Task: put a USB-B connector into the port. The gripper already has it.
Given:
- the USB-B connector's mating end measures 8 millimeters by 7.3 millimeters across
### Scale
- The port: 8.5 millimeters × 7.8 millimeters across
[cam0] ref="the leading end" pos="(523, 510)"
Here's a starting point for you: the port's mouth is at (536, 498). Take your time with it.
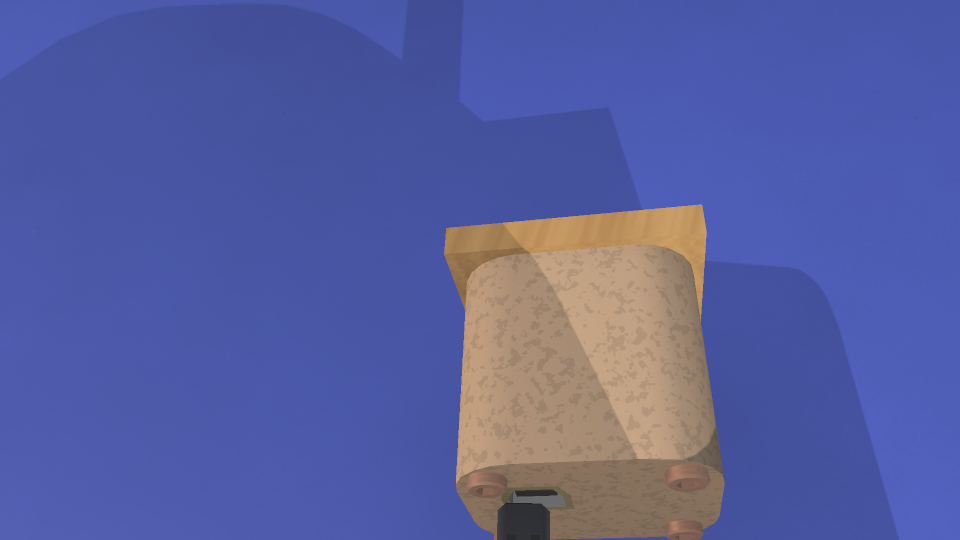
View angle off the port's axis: 70.3°
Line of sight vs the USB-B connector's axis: 71.1°
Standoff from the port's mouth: 1.8 mm
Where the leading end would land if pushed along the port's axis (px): (523, 499)

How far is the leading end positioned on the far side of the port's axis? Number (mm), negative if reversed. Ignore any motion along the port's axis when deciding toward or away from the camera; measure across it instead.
0.4

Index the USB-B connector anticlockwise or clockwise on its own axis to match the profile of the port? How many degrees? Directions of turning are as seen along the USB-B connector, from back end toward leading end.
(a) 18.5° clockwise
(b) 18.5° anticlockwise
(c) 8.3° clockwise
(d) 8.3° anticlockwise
d
